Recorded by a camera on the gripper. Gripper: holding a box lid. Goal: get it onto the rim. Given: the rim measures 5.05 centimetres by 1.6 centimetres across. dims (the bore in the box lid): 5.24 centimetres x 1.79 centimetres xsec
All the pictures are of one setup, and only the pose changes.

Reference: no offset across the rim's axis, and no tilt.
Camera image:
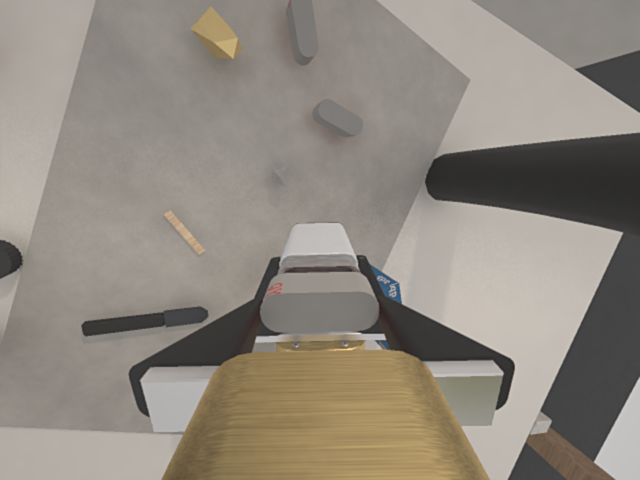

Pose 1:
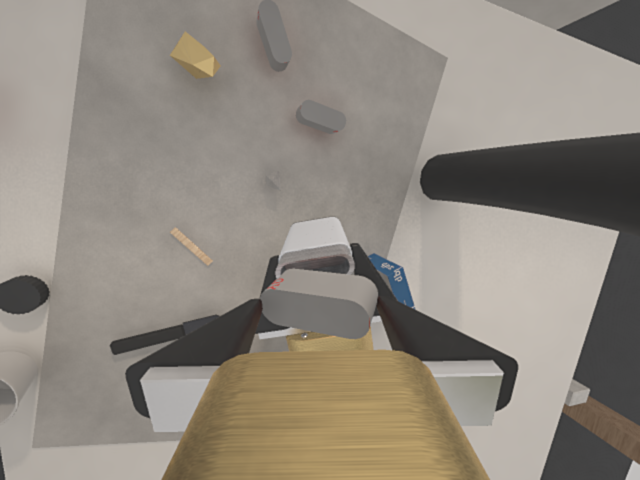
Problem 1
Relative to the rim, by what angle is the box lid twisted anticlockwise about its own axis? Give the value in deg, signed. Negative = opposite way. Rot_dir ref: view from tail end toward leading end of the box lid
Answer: -7
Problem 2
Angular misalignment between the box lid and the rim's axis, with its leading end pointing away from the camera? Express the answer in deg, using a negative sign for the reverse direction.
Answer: -4
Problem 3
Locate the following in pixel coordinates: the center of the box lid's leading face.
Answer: (326, 288)
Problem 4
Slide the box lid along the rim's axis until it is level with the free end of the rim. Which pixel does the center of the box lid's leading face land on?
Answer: (325, 270)
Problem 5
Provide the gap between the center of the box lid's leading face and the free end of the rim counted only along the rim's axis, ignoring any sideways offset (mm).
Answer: 26 mm

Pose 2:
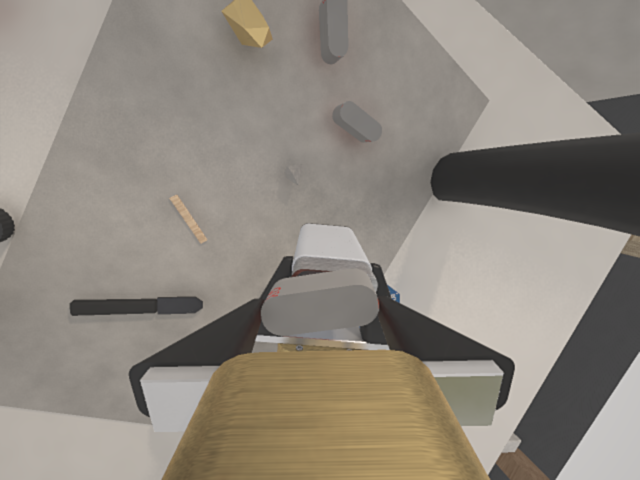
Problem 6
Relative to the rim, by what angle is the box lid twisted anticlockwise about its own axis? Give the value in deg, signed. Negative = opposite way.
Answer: 15
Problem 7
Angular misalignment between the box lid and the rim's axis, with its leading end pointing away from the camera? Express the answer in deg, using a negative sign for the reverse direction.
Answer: 4
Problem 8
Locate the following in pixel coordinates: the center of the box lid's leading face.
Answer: (320, 290)
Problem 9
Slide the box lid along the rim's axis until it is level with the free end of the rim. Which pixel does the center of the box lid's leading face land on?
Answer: (320, 283)
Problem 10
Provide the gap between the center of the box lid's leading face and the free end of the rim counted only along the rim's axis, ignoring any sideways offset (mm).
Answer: 9 mm

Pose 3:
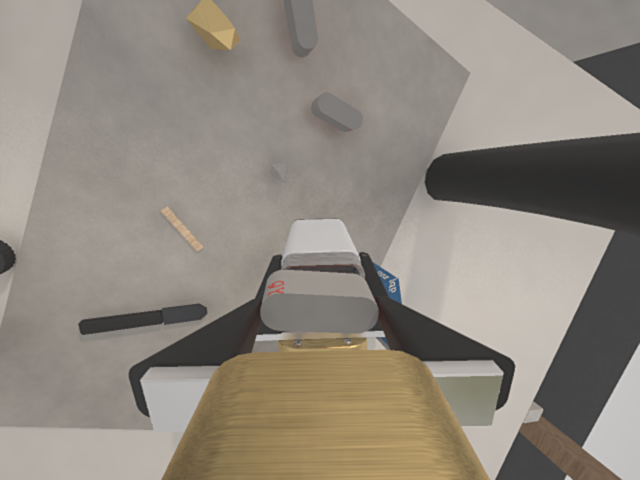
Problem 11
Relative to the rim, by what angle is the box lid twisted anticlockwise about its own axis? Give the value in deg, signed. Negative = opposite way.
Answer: -7
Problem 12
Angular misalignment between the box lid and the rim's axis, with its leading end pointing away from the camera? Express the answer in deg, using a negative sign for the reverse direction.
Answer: -3
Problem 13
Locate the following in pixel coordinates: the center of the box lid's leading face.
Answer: (317, 288)
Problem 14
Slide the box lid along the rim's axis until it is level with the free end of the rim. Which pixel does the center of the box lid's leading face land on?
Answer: (317, 278)
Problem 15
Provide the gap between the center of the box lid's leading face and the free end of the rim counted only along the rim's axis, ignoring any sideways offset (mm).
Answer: 13 mm
